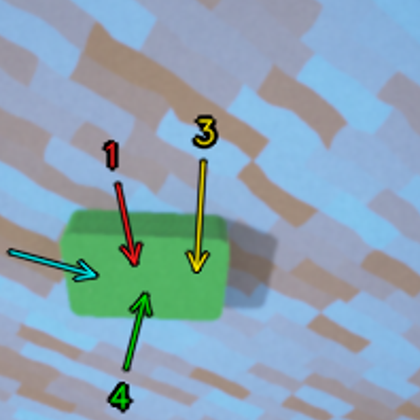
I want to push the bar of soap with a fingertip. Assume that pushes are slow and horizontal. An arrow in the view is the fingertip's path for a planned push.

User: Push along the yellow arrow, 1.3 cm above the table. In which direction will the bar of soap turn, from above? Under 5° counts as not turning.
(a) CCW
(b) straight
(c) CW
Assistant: c

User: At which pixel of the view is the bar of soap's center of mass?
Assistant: (147, 267)

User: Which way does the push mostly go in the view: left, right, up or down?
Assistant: down

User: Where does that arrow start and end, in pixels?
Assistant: From (203, 161) to (196, 270)
